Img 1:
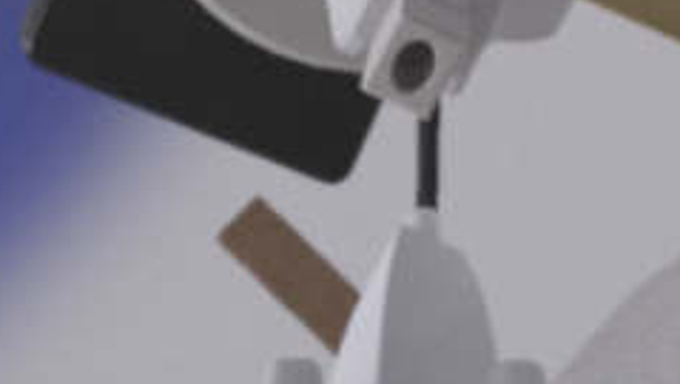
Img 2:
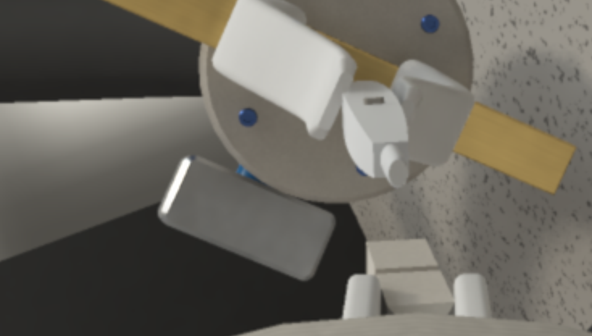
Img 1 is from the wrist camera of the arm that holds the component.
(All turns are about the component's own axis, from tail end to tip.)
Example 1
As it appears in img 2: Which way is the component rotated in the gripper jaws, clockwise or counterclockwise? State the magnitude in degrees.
counterclockwise, 26.7°
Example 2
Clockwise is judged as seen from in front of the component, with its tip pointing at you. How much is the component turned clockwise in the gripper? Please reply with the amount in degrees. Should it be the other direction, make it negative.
-26.7
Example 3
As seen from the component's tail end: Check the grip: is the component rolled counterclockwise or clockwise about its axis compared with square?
clockwise
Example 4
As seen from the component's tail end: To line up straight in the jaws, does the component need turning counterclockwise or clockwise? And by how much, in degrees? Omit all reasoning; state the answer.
counterclockwise, 26.7°
